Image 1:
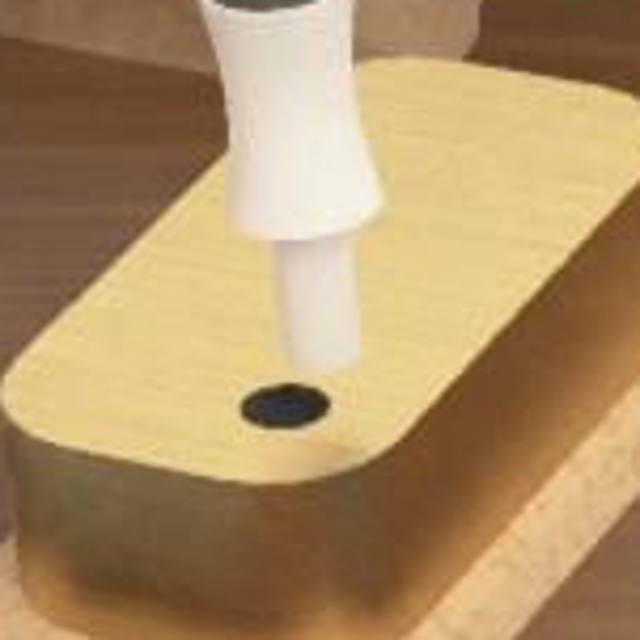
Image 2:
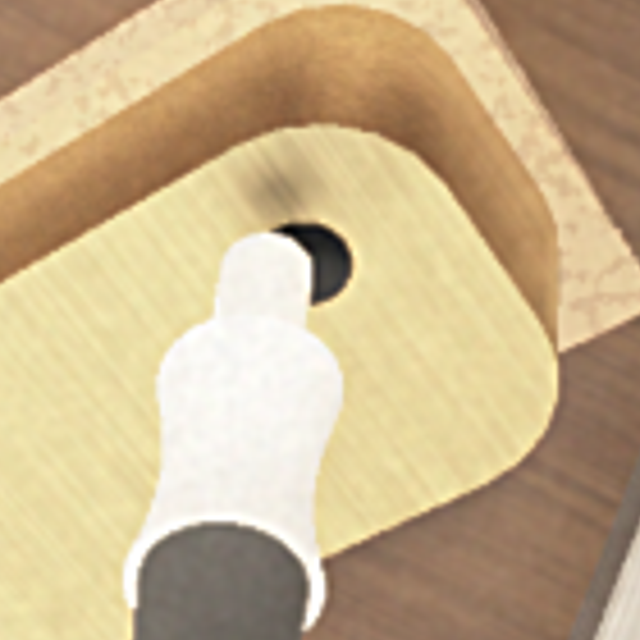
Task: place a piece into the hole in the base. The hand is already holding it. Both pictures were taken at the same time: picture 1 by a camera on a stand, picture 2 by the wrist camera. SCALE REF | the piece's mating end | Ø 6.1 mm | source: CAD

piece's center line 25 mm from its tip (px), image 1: [285, 61]
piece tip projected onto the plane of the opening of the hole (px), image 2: [272, 229]
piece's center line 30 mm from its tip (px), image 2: [225, 567]
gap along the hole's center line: 5.1 mm
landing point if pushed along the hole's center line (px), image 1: [327, 413]
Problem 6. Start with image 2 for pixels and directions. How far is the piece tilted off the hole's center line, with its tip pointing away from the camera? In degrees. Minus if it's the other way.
-4
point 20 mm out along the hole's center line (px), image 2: [279, 432]
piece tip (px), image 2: [266, 269]
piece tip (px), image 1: [322, 356]
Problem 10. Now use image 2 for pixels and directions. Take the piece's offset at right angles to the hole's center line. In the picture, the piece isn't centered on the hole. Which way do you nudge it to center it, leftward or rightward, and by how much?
Rightward, 2.5 mm
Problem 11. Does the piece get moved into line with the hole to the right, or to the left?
right
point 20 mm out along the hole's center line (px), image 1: [265, 180]
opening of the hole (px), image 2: [303, 264]
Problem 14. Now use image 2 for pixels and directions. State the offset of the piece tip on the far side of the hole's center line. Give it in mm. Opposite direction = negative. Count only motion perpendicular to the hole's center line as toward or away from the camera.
-2.5
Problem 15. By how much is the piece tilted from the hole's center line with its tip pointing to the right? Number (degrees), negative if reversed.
-1
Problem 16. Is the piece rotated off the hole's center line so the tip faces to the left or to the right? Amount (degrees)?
left, 1°
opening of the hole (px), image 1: [285, 406]
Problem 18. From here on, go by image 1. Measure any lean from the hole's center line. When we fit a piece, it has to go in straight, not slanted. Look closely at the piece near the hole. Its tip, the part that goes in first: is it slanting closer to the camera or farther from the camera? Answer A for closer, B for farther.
A
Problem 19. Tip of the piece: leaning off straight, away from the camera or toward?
Toward
